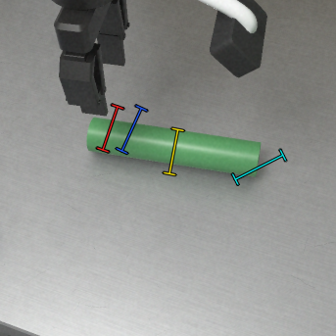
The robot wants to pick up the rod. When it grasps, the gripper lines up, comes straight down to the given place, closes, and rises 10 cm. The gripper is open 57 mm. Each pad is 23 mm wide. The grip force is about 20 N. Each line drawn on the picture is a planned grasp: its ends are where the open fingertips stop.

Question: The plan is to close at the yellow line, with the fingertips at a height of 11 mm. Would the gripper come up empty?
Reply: No.
